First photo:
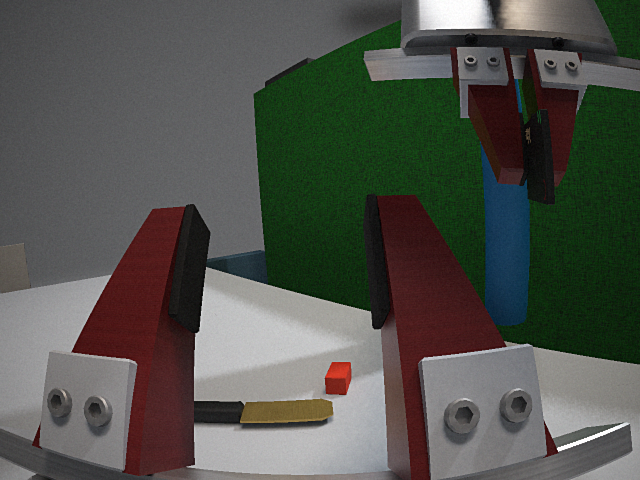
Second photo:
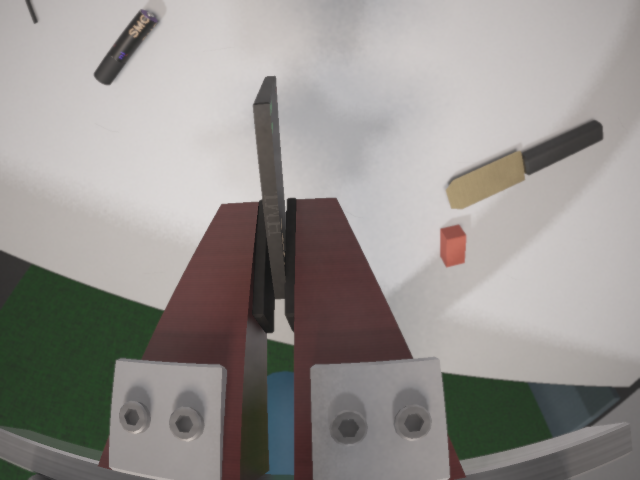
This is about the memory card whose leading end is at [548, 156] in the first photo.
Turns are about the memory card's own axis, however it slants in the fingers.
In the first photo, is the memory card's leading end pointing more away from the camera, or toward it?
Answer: toward
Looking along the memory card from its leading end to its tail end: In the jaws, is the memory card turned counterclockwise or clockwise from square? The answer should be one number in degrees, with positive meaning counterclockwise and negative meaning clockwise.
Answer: 4
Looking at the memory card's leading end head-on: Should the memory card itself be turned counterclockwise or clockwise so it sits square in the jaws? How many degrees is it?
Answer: clockwise, 4°
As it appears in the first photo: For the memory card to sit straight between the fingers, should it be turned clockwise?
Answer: yes
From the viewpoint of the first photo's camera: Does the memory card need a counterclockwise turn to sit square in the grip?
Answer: no
